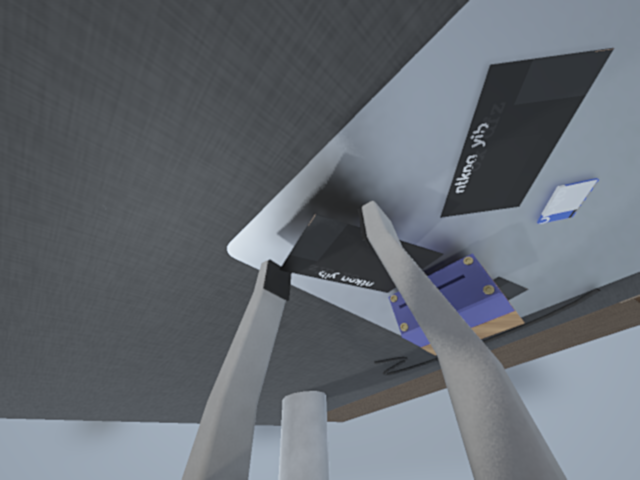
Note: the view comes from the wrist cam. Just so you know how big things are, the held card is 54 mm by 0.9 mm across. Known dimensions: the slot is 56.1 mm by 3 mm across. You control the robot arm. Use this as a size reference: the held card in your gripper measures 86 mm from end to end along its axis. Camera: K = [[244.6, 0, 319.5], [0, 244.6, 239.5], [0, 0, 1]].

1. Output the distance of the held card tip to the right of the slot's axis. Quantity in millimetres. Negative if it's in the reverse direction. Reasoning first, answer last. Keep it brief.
Tip at x=412, y=275, slot at x=429, y=292
Gap along the axis ≈ 40.2 mm
Pushed straight in, it lands at x=436, y=296
Its miss has a component of 5.3 px to the right
Scale that way ≈ 1.31 px/mm
Offset = 5.3 / 1.31 = 4.0 mm
Answer: +4.0
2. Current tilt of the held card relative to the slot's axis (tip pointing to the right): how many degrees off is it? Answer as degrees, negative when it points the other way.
+22
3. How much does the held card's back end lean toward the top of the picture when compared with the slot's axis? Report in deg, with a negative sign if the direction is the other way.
-3
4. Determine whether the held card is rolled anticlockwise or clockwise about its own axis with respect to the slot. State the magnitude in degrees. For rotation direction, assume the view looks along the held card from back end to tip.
Clockwise, 7 degrees
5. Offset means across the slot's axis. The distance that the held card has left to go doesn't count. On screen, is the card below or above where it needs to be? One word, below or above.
below
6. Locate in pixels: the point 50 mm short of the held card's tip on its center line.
x=349, y=259
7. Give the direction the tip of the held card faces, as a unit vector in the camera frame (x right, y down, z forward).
[0.90, 0.25, 0.36]
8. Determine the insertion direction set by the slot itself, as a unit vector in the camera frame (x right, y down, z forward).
[0.67, 0.48, 0.56]
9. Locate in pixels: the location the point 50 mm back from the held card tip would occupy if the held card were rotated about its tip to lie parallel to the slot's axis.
x=372, y=240
